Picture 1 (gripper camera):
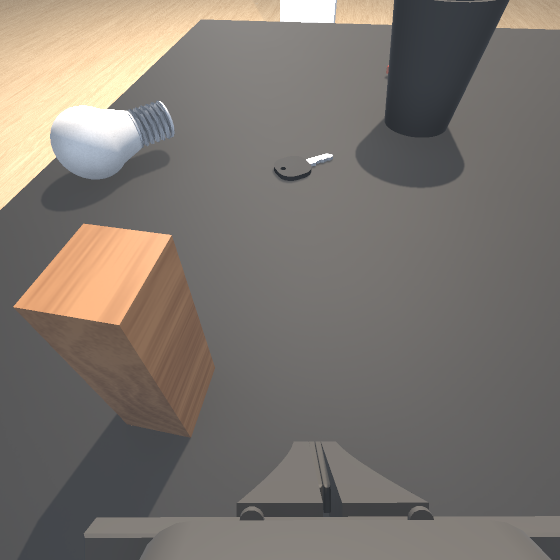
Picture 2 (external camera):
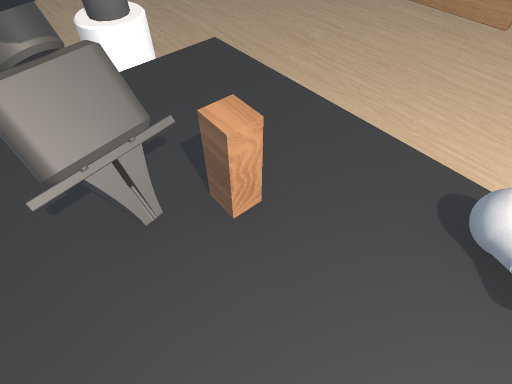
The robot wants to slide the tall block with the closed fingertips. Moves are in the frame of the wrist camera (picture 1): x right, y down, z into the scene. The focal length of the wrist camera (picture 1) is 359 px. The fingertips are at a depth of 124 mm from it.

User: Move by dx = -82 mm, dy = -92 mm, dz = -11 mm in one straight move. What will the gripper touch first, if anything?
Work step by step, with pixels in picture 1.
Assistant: Path of the gripper's tip: [314, 452] to [57, 176]
Height above the table: 10 mm to 79 mm
After 46 mm, a finger hits the tall block at [133, 347].
Answer: The tall block
